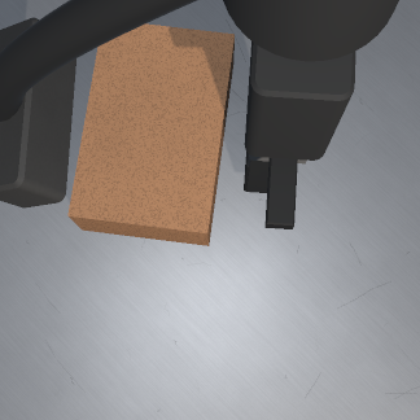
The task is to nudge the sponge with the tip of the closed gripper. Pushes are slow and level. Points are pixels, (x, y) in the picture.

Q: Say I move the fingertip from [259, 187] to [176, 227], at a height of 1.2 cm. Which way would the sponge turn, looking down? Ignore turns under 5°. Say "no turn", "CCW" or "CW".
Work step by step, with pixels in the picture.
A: In the picture, it goes mostly left.
The center of mass is at [156, 134].
The push's line passes below the center of mass.
Pushing left, below the center of mass, turns it clockwise.
Answer: CW
